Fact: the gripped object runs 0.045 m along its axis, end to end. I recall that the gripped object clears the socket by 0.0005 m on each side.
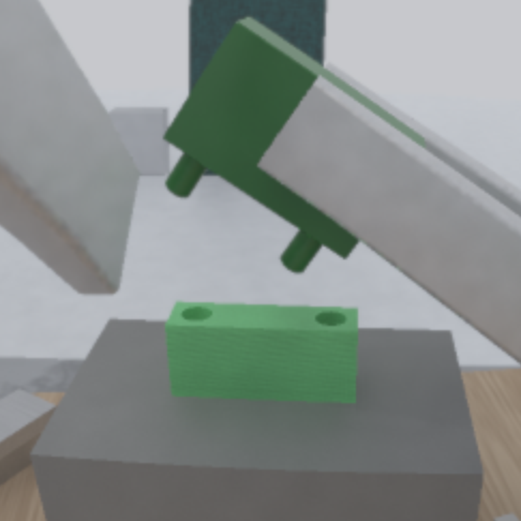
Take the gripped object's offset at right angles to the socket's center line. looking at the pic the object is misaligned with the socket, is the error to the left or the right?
to the left
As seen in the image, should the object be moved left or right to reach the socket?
Right
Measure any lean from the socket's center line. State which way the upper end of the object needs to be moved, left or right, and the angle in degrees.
Left, 32 degrees
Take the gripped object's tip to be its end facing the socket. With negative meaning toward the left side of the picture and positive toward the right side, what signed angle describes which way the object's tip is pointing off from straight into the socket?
-32°
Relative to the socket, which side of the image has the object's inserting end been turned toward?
Left
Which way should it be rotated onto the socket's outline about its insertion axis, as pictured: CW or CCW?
CCW
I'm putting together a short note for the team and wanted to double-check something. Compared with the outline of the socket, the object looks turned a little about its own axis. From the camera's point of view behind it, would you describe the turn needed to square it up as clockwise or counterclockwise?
Counterclockwise
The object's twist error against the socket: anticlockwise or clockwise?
The twist error is clockwise.
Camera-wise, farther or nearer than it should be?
Farther
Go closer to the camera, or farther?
Closer.
